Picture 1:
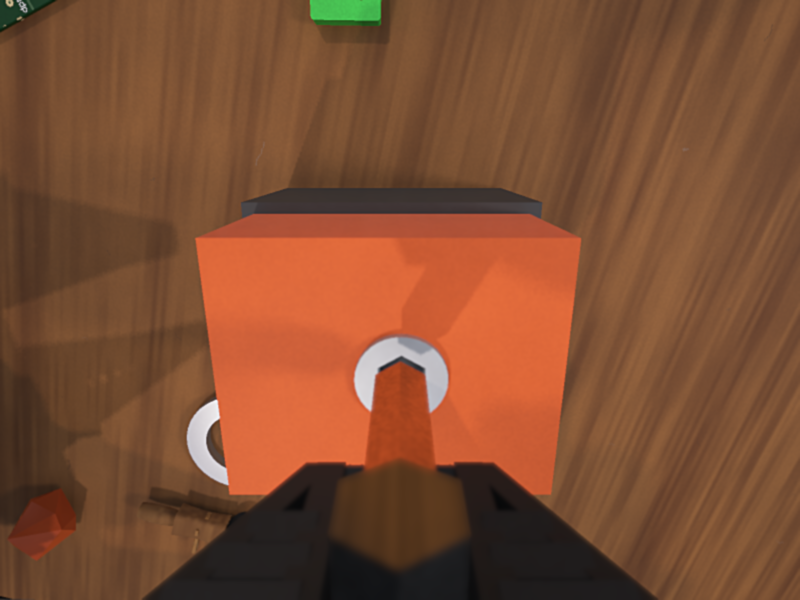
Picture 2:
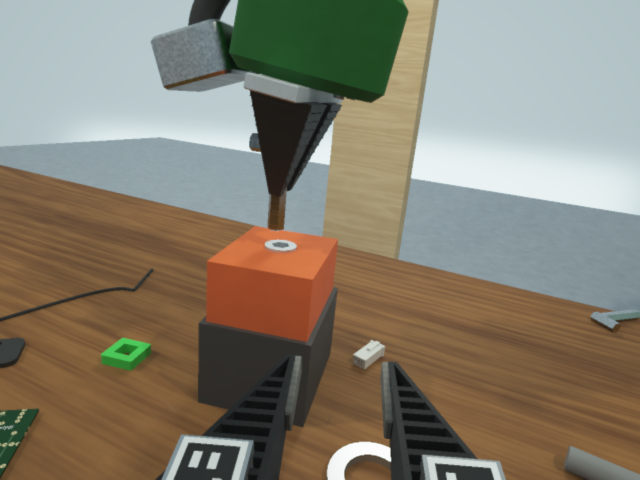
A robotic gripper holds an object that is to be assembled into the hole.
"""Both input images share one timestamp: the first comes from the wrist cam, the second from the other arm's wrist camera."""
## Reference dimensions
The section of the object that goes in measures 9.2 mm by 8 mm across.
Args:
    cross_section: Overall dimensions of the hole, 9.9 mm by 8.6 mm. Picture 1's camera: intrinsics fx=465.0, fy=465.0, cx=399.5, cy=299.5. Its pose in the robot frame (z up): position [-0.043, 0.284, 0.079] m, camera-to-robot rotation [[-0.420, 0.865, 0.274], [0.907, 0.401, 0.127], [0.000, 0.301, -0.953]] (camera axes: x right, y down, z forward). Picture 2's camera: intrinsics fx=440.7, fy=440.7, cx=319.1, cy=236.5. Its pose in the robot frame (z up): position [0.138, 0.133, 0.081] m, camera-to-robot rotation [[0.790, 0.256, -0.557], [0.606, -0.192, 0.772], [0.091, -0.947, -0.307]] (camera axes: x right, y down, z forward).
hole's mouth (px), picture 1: [401, 380]
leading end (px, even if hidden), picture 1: [400, 386]
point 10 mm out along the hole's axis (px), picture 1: [401, 410]
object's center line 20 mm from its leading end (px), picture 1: [400, 466]
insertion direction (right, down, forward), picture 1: [0.00, -0.30, 0.95]
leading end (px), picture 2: [275, 229]
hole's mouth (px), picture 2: [280, 244]
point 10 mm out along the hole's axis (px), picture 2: [281, 226]
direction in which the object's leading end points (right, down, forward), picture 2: [-0.09, 0.95, 0.31]
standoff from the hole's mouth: 8 mm
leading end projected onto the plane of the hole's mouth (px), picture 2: [274, 243]
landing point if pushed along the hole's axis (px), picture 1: [400, 363]
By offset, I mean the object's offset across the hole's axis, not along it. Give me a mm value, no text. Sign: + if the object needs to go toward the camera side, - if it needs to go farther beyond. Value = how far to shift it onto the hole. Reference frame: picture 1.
-3
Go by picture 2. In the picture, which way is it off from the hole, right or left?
left
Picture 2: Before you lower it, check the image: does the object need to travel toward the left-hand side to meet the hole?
No
